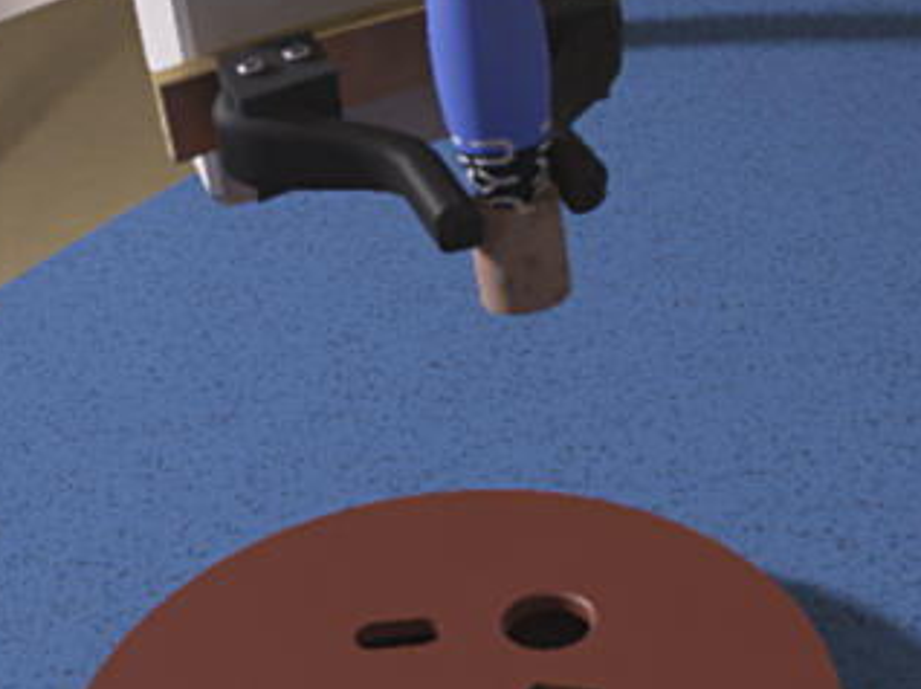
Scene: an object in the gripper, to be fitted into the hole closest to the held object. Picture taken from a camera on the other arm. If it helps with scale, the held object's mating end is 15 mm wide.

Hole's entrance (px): [548, 620]
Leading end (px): [527, 296]
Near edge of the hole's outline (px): [550, 648]
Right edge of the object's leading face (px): [570, 289]
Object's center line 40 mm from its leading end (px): [491, 64]
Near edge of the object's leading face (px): [528, 315]
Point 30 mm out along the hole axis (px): [538, 487]

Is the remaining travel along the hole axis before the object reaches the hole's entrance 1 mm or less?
No
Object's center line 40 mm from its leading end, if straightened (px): [516, 59]
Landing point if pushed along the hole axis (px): [549, 620]

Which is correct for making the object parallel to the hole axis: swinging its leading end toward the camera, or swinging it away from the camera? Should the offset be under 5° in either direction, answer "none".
none

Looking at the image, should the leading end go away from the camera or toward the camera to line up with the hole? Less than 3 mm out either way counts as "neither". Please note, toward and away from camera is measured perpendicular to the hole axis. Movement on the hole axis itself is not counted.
neither

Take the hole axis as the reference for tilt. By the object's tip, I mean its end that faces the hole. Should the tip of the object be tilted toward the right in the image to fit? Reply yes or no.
no
